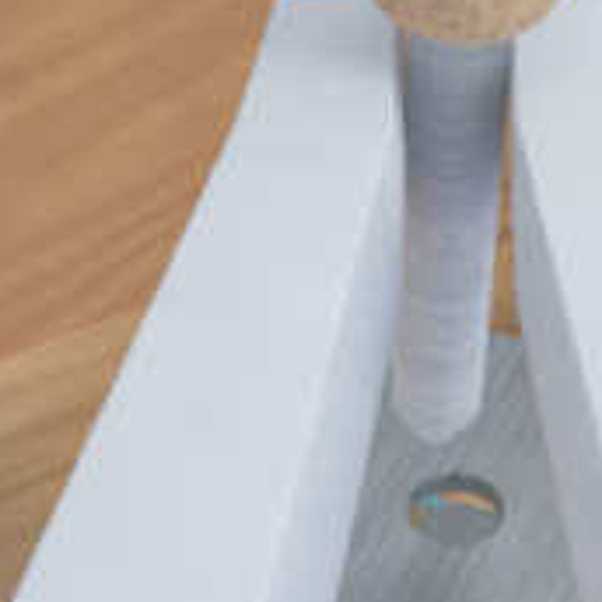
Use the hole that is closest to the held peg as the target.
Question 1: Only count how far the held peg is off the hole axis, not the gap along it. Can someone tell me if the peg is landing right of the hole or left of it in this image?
It's landing left of it.
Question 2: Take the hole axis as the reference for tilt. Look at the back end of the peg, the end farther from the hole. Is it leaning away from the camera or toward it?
Toward it
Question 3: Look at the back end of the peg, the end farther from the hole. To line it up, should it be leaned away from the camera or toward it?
Away
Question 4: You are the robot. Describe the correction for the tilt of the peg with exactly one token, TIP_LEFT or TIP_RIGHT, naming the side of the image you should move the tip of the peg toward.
TIP_RIGHT
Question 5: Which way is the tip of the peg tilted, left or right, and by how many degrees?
Left, 2 degrees
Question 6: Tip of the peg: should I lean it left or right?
Right.
